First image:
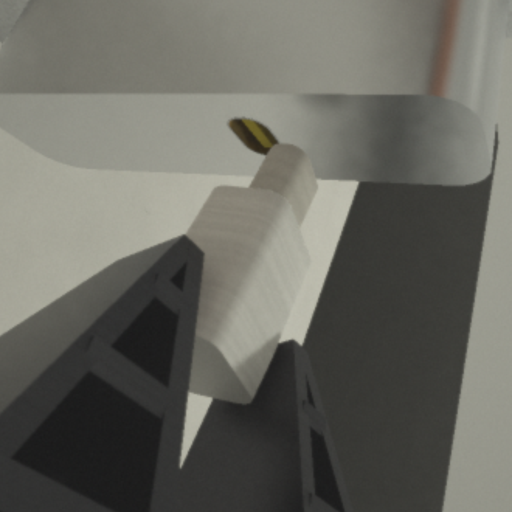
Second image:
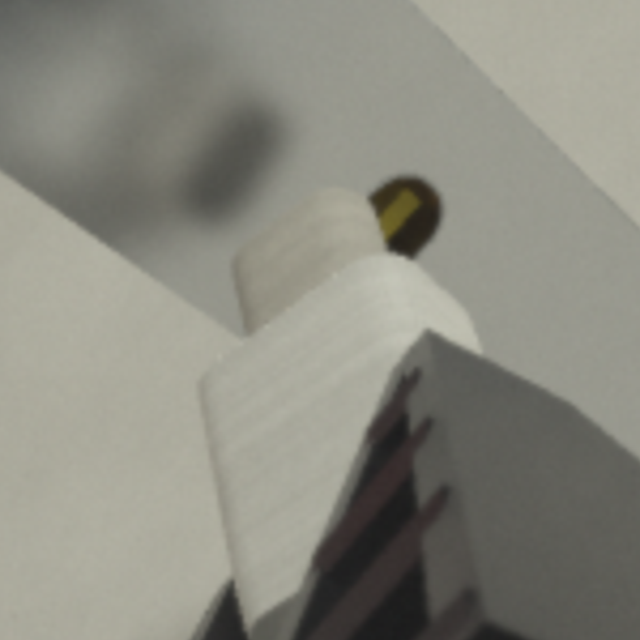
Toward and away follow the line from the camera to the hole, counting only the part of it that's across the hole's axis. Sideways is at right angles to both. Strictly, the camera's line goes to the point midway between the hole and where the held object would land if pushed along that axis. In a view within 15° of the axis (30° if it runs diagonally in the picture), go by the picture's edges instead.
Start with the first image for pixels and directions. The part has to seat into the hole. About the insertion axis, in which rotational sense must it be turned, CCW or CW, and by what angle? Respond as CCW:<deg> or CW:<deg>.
CCW:2.9

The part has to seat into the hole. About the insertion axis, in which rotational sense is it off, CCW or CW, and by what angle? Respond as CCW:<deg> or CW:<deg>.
CW:2.9

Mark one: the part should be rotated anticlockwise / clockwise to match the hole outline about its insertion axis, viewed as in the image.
anticlockwise

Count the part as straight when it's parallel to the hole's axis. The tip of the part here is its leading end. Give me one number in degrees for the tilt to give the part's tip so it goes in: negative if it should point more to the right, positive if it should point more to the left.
+9.7°

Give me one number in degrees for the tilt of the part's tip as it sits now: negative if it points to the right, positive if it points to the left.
-9.7°

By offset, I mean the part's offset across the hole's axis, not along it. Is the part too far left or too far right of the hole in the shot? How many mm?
Right, 7.3 mm

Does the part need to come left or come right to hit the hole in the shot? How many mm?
Left, 7.3 mm

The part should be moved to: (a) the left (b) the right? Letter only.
a

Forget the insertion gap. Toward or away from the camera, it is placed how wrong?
Too much toward the camera

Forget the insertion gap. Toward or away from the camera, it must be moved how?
Away from the camera

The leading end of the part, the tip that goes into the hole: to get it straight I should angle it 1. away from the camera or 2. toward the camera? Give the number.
2

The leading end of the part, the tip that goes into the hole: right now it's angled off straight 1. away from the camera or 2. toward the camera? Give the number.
1

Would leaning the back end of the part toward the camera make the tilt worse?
Yes

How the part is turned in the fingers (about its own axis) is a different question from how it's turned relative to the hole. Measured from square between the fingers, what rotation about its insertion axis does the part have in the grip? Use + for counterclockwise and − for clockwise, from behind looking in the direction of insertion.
-20.6°
